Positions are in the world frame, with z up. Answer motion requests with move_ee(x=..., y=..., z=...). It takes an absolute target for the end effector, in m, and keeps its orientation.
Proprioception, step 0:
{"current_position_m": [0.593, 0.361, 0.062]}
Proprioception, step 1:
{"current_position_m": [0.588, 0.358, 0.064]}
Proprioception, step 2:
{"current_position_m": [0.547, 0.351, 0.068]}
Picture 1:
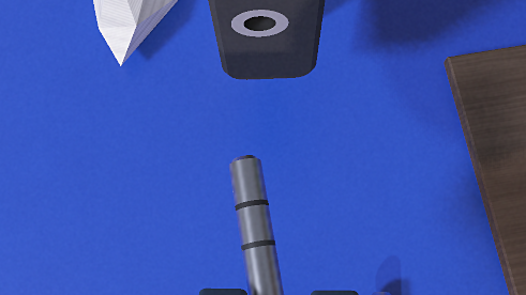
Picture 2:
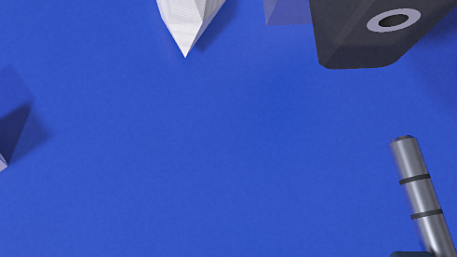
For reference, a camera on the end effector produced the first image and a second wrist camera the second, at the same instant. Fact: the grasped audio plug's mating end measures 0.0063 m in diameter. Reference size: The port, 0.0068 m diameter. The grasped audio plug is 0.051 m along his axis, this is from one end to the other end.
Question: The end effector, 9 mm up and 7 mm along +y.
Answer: move_ee(x=0.547, y=0.358, z=0.077)
